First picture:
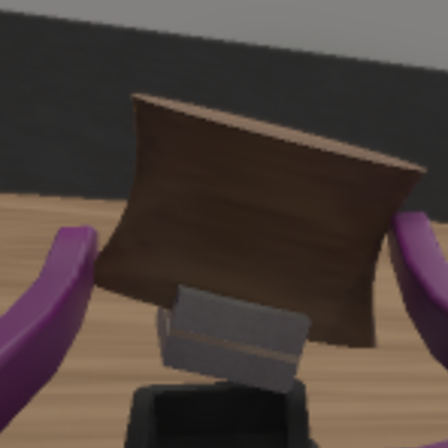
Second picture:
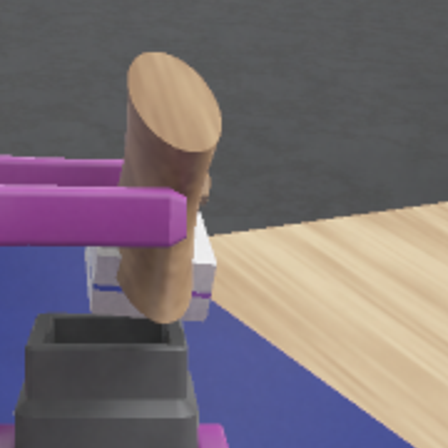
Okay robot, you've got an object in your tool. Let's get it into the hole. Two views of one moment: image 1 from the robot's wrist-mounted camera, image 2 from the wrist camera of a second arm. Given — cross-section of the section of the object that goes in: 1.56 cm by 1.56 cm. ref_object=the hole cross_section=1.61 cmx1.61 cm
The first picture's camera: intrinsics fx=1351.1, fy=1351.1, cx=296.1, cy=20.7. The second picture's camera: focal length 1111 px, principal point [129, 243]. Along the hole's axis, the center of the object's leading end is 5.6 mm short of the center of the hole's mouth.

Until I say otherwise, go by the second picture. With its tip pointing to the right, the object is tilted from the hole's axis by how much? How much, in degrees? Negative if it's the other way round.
-7
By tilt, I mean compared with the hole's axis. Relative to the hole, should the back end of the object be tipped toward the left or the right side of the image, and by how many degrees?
Toward the left side, 7 degrees
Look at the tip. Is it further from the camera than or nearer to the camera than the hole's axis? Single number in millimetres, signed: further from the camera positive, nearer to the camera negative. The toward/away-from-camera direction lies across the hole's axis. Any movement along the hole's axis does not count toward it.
-0.3
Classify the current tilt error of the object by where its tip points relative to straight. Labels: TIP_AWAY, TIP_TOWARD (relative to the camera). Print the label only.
TIP_AWAY
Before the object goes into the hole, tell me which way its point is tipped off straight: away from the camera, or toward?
Away
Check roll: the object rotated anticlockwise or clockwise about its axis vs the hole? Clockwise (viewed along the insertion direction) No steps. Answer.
anticlockwise
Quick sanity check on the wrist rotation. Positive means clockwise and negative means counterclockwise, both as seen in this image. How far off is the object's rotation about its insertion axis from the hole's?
-6°
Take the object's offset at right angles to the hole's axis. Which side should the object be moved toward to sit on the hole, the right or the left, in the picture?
left
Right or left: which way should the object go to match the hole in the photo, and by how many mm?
Left, 4.8 mm
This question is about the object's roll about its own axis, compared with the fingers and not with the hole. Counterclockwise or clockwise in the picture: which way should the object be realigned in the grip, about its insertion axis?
clockwise
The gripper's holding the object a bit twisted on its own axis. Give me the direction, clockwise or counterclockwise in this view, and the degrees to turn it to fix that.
Clockwise, 7°
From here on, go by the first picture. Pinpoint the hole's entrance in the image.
[218, 421]
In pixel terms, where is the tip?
[219, 359]
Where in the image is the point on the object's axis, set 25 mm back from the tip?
[274, 160]
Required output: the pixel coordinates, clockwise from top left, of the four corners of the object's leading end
[156, 326], [269, 352], [286, 393], [162, 366]
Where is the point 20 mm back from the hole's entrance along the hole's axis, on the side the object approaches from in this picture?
[210, 259]
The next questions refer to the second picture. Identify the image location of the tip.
[142, 290]
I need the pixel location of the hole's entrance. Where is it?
[107, 329]
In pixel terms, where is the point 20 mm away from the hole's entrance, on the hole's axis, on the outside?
[107, 186]
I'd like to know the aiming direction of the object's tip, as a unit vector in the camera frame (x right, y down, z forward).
[-0.13, 0.89, 0.44]
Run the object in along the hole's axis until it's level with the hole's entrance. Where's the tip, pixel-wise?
[142, 329]
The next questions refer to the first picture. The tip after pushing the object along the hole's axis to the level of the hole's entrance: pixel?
[221, 402]
